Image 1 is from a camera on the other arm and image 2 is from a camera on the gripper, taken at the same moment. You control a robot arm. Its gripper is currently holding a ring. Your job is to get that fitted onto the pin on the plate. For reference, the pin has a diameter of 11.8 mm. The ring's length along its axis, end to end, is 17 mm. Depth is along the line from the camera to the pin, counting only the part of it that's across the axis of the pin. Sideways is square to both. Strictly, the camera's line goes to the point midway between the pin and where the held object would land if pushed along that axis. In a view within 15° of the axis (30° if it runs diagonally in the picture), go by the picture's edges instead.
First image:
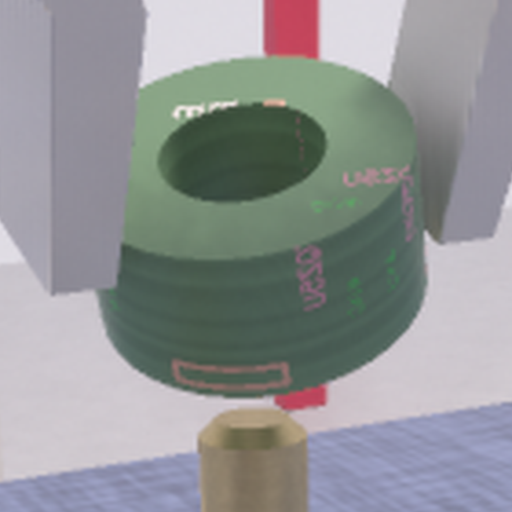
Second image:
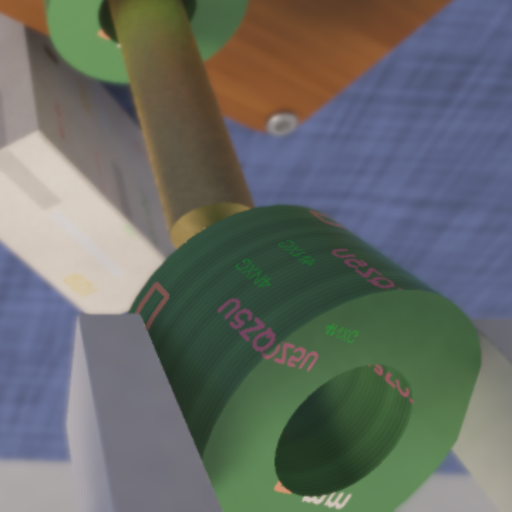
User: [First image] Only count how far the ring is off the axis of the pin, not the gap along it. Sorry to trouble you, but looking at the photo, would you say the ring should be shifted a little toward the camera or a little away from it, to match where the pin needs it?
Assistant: away

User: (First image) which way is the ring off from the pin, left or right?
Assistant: right

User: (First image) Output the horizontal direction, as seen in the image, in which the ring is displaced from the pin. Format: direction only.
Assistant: right

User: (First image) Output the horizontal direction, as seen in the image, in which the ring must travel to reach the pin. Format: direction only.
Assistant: left

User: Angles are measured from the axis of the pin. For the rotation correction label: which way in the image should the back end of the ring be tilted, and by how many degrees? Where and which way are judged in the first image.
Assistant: Right, 6°

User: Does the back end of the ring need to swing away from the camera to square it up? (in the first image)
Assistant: Yes
